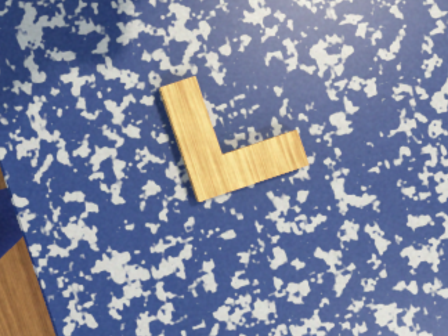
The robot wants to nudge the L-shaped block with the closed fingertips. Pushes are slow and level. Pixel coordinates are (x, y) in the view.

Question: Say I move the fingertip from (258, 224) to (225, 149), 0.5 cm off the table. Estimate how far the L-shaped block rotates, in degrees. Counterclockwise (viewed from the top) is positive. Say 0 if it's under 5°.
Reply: 0
